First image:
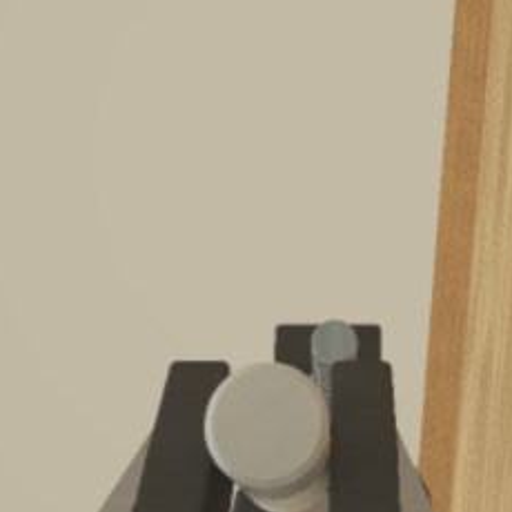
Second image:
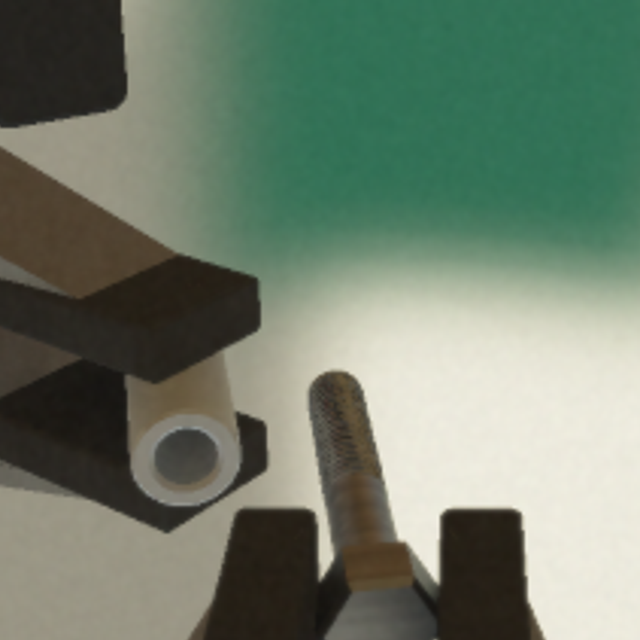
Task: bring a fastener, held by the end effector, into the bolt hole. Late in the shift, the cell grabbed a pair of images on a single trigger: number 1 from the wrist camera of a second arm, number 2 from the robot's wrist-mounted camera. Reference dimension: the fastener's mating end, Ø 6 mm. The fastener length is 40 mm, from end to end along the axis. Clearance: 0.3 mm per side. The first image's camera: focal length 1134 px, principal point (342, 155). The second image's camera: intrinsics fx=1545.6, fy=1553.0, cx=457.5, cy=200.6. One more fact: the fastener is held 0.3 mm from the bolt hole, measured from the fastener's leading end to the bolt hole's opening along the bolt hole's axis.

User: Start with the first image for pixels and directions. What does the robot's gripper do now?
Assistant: Swing the fastener's back end 2.8° toward the top of the picture, pivoting on its tip. Shift the fastener 0.59 cm to the left and 1.56 cm toward the bottom of the picture. Then guide it straight in.
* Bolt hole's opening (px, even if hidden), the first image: (286, 466)
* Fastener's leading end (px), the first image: (334, 341)
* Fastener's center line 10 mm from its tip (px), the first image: (333, 359)
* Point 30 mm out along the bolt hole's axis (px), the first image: (295, 486)
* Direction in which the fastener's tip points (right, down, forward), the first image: [0.01, -0.40, -0.92]
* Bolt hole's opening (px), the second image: (186, 459)
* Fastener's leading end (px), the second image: (334, 394)
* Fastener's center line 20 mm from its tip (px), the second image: (355, 497)
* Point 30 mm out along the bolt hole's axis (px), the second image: (206, 633)
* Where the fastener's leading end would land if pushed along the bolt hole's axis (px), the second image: (334, 393)
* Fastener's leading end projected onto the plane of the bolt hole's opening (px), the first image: (334, 340)

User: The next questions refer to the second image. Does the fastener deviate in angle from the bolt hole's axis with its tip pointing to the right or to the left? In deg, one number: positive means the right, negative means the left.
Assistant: 2.9

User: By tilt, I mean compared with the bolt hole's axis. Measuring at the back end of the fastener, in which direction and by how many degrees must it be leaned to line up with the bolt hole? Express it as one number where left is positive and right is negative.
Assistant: -2.9°
